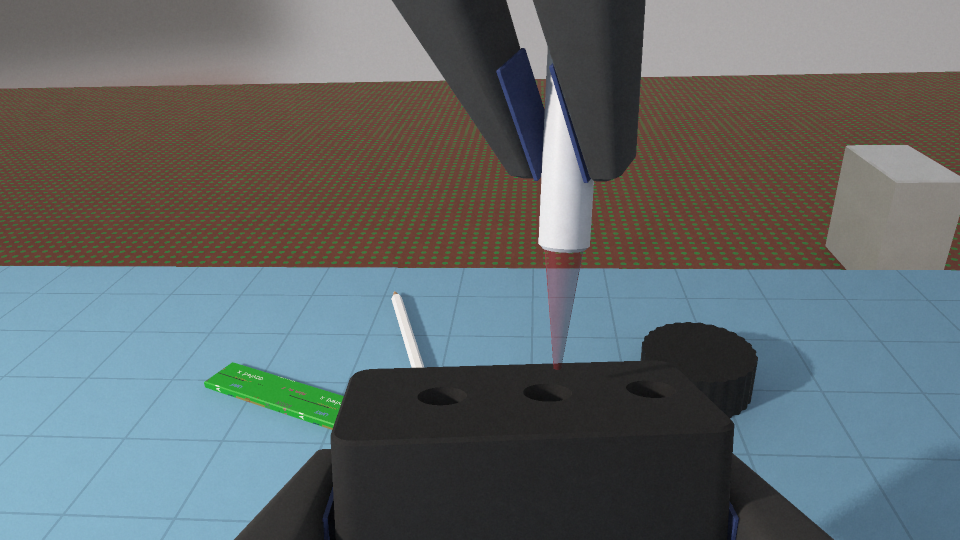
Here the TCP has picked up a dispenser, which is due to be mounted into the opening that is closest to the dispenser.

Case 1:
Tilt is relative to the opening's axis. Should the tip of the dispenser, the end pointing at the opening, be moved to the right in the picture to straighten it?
Yes
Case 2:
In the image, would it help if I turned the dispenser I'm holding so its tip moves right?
Yes
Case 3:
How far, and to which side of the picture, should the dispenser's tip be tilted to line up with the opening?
2.3° to the right
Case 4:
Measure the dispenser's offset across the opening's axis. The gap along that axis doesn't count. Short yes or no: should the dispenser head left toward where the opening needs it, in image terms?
Yes
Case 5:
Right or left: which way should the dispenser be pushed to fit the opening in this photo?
It should be pushed to the left.
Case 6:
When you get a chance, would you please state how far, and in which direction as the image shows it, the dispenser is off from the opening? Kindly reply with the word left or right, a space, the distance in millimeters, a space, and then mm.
right 2.4 mm
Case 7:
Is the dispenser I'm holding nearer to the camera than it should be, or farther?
It's farther than it should be.
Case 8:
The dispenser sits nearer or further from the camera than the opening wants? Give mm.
Further, 3.9 mm.
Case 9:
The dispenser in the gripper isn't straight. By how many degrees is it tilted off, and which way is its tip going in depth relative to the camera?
1.6°, tip away from the camera
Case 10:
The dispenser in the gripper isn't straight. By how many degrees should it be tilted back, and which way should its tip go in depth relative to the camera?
1.6°, tip toward the camera
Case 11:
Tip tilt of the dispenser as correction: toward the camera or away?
As correction, the tip should be tilted 1.6° toward the camera.
